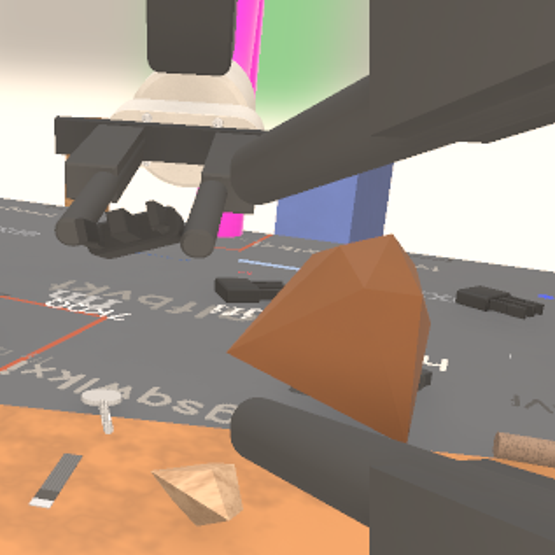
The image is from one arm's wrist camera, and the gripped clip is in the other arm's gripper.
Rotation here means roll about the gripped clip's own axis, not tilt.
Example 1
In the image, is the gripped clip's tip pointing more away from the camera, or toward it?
Toward

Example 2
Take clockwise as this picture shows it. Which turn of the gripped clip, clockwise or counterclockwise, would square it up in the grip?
Clockwise
